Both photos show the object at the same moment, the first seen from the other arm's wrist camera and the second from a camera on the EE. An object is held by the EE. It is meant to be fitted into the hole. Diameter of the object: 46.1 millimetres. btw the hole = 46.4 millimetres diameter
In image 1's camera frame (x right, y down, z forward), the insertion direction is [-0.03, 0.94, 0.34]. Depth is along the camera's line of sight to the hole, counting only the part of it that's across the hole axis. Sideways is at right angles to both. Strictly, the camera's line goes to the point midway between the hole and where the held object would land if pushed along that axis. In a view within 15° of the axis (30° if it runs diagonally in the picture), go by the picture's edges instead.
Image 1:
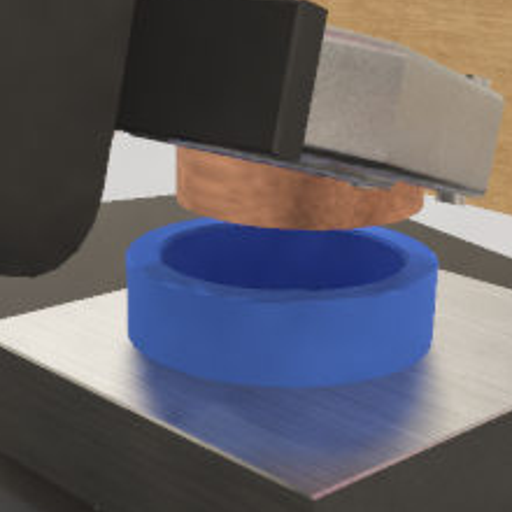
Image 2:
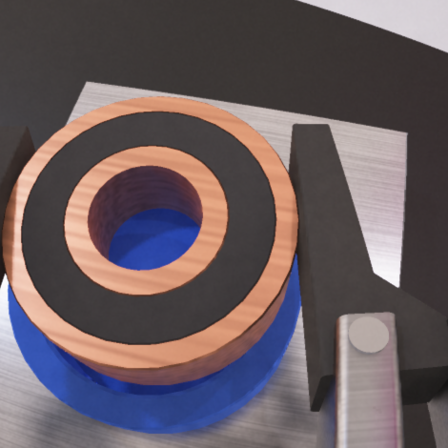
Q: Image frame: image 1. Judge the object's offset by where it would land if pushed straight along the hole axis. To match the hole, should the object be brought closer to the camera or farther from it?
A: Farther
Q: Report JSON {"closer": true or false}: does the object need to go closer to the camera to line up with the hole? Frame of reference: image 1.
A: {"closer": false}
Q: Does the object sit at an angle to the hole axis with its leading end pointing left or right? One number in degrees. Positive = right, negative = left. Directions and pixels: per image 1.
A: 0
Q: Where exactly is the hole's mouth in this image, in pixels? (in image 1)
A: (282, 252)
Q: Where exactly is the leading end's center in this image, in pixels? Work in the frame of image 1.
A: (299, 197)
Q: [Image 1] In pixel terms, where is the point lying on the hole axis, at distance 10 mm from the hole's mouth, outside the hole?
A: (284, 200)
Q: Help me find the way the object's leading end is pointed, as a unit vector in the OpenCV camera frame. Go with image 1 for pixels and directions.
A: [-0.03, 0.94, 0.34]
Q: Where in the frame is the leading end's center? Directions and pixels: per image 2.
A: (157, 252)
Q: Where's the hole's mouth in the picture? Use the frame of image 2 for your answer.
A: (148, 275)
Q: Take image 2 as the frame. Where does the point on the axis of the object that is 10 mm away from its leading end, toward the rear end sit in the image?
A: (148, 228)
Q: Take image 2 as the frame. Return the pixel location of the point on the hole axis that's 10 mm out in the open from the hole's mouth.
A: (140, 255)
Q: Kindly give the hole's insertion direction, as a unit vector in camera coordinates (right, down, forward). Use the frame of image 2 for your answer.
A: [0.00, 0.53, 0.85]
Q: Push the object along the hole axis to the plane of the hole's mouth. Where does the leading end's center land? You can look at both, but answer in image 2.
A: (165, 274)
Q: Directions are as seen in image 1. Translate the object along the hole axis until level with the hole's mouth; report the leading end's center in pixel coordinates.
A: (297, 255)
